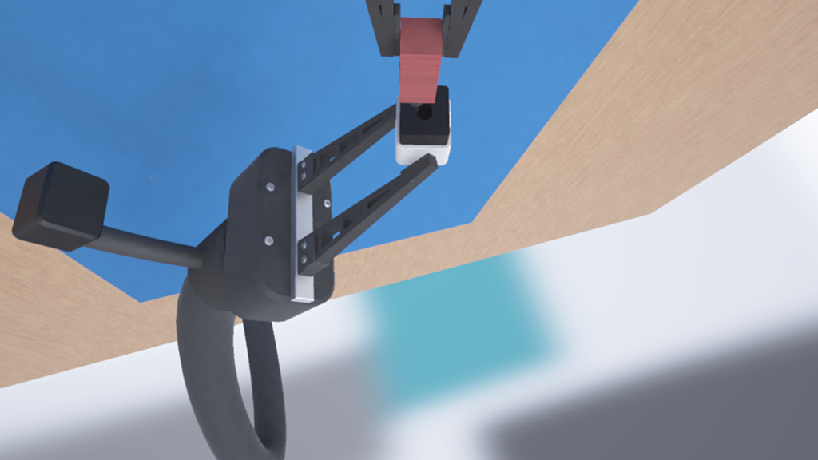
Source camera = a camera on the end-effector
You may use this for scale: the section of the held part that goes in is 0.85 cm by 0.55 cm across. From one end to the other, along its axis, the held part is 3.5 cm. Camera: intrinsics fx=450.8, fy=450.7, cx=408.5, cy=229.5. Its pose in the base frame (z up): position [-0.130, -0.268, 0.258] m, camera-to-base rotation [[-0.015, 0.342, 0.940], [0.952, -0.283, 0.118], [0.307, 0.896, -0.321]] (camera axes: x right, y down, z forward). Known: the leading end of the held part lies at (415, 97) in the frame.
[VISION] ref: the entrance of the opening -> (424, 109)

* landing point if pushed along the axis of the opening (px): (414, 111)

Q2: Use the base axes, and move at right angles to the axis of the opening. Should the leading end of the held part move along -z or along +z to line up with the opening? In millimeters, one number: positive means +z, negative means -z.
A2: 0.5

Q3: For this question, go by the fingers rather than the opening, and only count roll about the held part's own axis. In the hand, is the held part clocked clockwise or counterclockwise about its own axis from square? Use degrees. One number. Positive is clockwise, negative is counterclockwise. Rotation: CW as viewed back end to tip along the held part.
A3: 0
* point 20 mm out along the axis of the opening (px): (427, 78)

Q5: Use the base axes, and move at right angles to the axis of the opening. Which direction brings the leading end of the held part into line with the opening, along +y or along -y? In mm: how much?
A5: 4.0 mm +y
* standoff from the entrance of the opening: 9.5 mm
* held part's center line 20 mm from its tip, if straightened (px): (418, 63)
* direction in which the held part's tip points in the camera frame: [-0.04, 0.27, 0.96]

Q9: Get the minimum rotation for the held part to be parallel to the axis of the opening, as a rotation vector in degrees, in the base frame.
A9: [0, -2, 0]

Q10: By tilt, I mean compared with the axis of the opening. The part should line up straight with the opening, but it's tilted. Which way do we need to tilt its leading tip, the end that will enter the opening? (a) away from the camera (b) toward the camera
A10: b

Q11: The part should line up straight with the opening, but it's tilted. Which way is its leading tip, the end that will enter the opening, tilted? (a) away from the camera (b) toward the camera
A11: a
